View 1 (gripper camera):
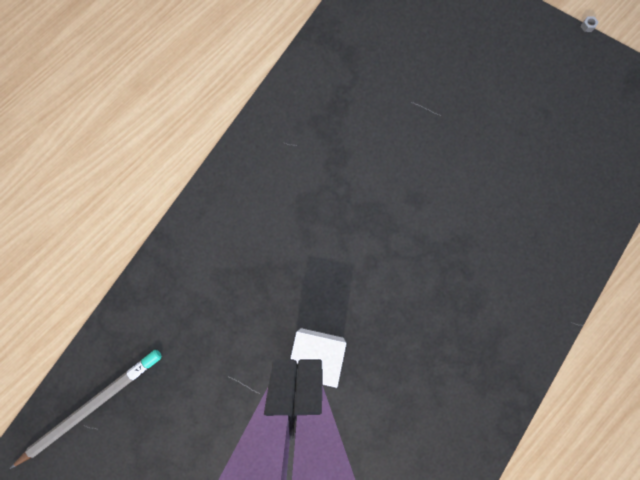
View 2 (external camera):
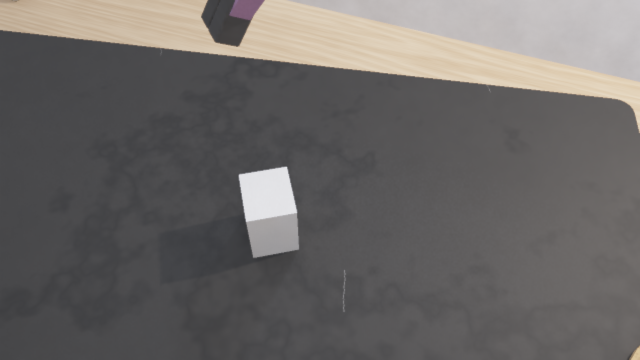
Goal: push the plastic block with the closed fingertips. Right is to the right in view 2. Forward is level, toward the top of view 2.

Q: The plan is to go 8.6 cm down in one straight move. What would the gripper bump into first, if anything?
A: Nothing
